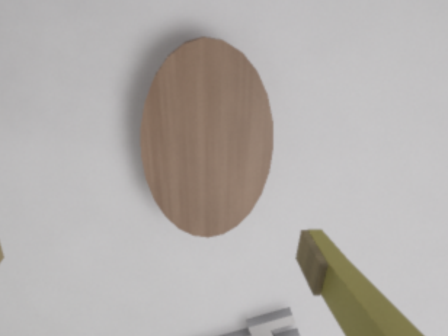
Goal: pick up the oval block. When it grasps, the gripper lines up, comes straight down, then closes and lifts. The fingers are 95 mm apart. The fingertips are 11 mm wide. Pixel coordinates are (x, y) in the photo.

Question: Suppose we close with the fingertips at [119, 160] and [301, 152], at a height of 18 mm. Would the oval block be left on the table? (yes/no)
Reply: yes
